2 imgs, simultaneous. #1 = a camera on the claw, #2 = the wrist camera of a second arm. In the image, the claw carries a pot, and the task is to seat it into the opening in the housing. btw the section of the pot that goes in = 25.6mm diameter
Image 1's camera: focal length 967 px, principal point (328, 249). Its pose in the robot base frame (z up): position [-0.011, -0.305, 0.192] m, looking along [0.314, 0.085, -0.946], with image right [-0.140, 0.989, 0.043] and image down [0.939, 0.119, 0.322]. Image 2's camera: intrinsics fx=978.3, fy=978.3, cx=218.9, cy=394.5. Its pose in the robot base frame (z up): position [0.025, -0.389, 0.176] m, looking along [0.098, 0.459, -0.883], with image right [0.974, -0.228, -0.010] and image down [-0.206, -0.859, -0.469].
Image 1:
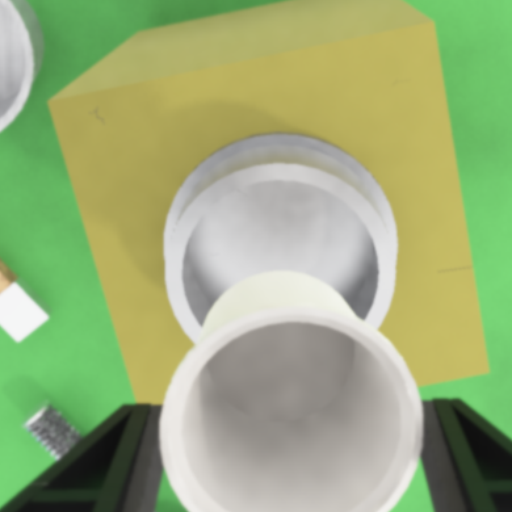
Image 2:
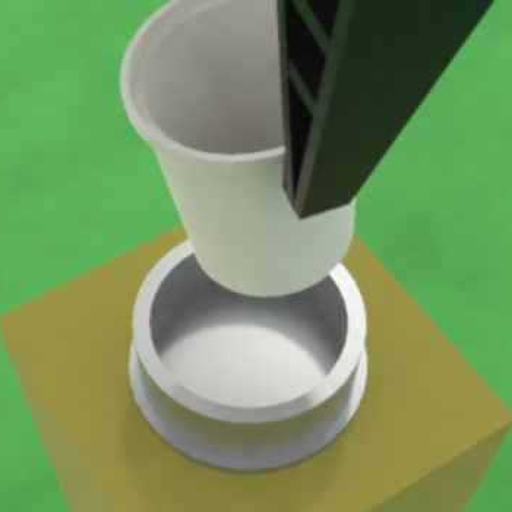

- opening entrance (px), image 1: (280, 275)
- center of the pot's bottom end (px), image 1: (280, 349)
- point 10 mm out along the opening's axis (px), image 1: (280, 295)
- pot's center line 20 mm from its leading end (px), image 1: (287, 392)
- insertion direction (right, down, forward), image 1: [-0.04, -0.32, 0.95]
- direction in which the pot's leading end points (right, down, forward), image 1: [-0.09, -0.20, 0.97]
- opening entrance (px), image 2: (248, 318)
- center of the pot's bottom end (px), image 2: (271, 229)
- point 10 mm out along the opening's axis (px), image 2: (249, 287)
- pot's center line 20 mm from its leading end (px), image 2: (258, 141)
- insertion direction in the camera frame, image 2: [0.01, 0.47, 0.88]
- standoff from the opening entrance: 24.5 mm
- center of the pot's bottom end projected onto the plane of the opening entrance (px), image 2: (266, 313)
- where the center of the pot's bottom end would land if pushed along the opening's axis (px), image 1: (280, 292)

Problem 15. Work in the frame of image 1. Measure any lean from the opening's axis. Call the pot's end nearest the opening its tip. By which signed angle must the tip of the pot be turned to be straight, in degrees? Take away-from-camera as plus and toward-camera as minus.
-7.0°

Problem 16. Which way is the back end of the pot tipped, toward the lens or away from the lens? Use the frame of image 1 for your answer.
Toward the lens

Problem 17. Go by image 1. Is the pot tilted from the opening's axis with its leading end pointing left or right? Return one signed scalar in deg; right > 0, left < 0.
-2.8

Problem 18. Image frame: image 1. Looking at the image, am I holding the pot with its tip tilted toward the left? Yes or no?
Yes

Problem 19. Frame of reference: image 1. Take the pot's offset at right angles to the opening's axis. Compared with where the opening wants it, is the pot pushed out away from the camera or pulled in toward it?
Pushed out

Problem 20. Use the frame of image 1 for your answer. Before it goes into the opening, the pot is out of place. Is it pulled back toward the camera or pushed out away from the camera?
Pushed out

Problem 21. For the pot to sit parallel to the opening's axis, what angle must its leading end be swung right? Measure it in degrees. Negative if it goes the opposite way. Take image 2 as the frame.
-7.6
